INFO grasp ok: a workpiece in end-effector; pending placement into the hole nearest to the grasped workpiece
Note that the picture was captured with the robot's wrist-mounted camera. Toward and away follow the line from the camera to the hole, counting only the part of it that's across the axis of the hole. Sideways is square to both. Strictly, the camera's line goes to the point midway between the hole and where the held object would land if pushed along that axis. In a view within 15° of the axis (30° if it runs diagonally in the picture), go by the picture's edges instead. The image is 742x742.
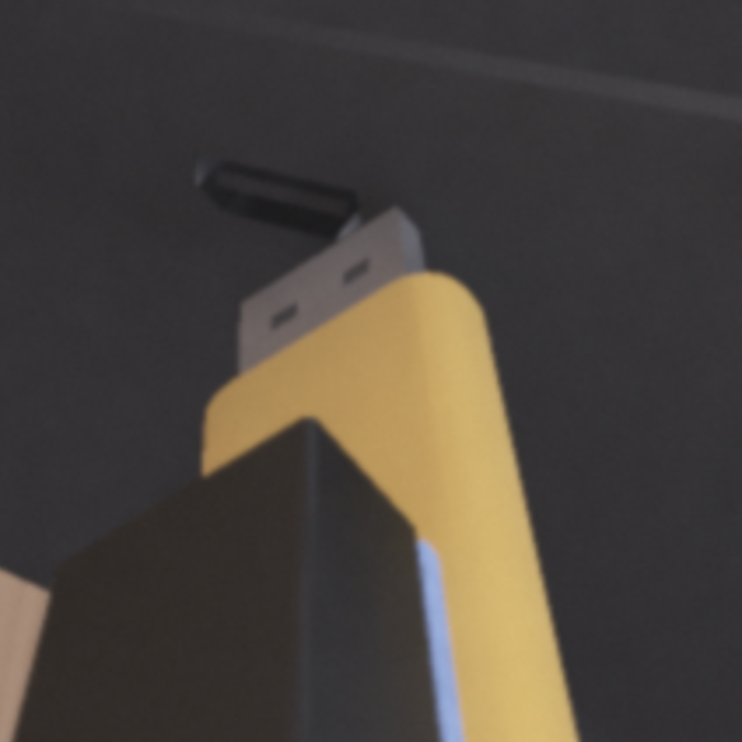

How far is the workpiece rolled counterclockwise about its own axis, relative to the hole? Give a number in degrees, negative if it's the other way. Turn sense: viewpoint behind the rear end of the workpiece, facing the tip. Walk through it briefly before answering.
Across its tip, its midline runs from (259,321) to (414,225)
Matched to the hole, that would run from (240,282) to (431,266)
So it's rolled about 31° counterclockwise
So: 31

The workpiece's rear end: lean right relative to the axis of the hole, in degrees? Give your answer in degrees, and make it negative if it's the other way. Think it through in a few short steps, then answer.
Tip at (335,274)
10 mm back along its center line: (343,377)
If it were straight, that would be at (270,366)
The difference has a component of 64.7 px right
At about 15.91 px/mm, that's 64.7 / 15.91 = 4.1 mm
Its rear end leans asin(4.1 / 10) = 24° that way, so its tip points left
So: 24

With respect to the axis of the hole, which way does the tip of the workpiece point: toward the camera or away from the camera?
away

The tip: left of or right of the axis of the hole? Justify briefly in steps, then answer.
Tip at (335,274), hole at (274,199)
Gap along the axis ≈ 2.9 mm
Pushed straight in, it lands at (352,250)
Its miss has a component of 93.2 px right
Scale that way ≈ 13.62 px/mm
Offset = 93.2 / 13.62 = 6.8 mm
So: right
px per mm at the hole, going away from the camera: 9.5
